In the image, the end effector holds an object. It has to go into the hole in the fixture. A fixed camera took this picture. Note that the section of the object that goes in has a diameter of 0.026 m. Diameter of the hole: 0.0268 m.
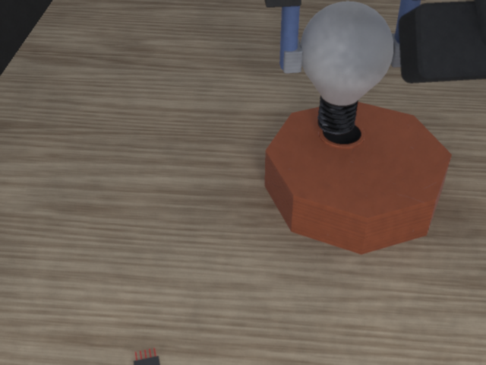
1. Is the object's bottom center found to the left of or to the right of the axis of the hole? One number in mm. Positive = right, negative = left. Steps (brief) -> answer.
Bottom at [335, 123], hole at [341, 132]
Gap along the axis ≈ 7.4 mm
Pushed straight in, it lands at [334, 132]
Its miss has a component of 7.1 px left
Scale that way ≈ 1.46 px/mm
Offset = 7.1 / 1.46 = 4.9 mm
Answer: -4.9

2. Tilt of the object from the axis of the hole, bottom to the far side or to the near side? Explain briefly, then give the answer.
Bottom at [335, 123]
50 mm back along its center line: [344, 62]
If it were straight, that would be at [343, 59]
The difference has a component of 2.3 px to the near side
At about 0.83 px/mm, that's 2.3 / 0.83 = 2.8 mm
Its top leans asin(2.8 / 50) = 3° that way, so its bottom points to the far side
Answer: far side

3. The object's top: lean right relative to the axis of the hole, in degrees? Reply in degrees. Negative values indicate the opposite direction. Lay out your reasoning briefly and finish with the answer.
Bottom at [335, 123]
50 mm back along its center line: [344, 62]
If it were straight, that would be at [343, 59]
The difference has a component of 1.6 px right
At about 1.6 px/mm, that's 1.6 / 1.6 = 1.0 mm
Its top leans asin(1.0 / 50) = 1° that way, so its bottom points left
Answer: +1
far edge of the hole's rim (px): [343, 121]
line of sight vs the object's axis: 51°
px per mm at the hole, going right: 1.5
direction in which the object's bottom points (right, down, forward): [0.00, 0.71, 0.71]
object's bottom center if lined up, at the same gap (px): [343, 123]
